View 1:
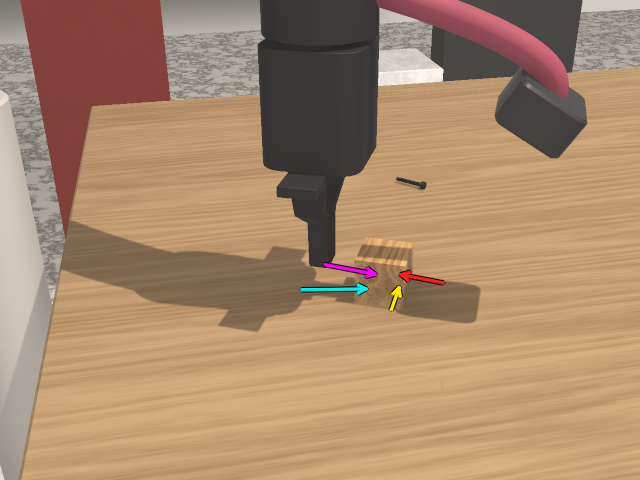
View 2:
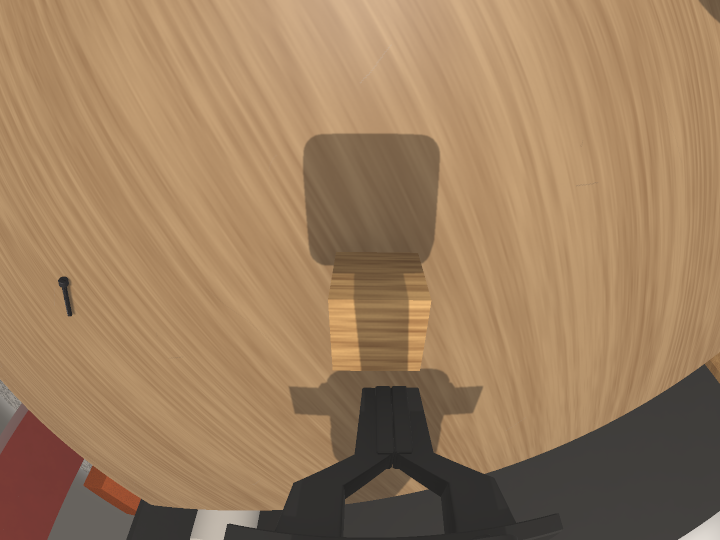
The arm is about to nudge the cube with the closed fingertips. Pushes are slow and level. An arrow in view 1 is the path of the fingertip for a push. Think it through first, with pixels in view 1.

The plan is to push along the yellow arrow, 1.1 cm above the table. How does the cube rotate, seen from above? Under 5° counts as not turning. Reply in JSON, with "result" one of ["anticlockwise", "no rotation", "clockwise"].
Center of mass: [384, 272]
Path: [391, 309] to [399, 287]
Looking along the push, its line passes 1.0 cm right of the center of mass.
Pushing on the right turns it counterclockwise.
Answer: {"result": "anticlockwise"}
